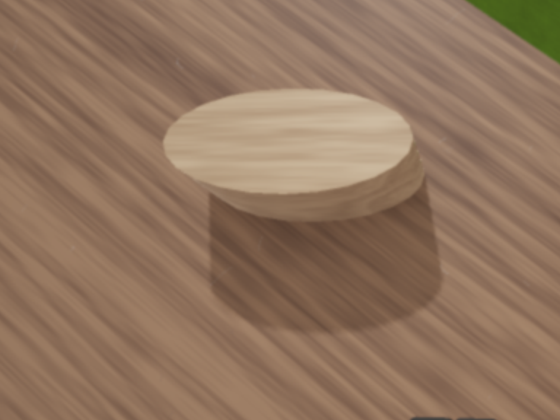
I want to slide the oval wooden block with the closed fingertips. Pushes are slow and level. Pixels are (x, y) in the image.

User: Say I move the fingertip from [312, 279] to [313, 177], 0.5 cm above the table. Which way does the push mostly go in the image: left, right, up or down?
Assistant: up

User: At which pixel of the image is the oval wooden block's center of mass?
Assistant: [303, 158]

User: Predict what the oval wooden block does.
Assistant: It slides along with almost no turn.
